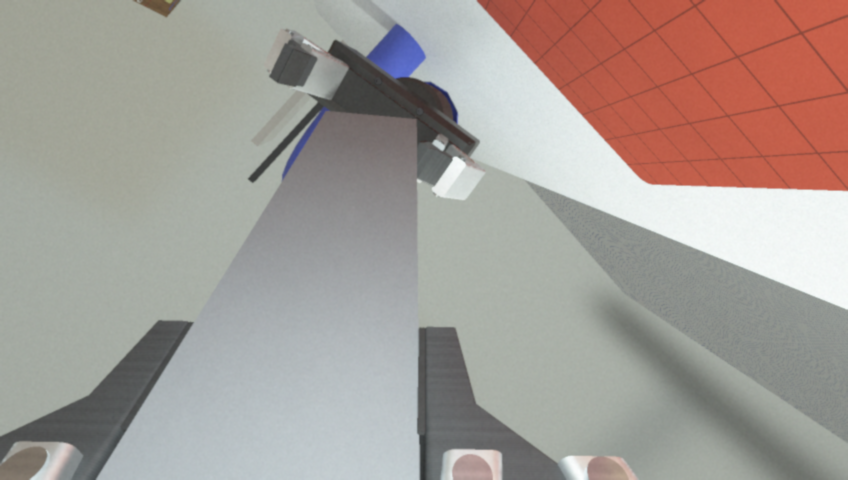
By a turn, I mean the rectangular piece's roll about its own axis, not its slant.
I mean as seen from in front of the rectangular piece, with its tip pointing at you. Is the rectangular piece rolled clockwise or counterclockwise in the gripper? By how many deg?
4 degrees counterclockwise
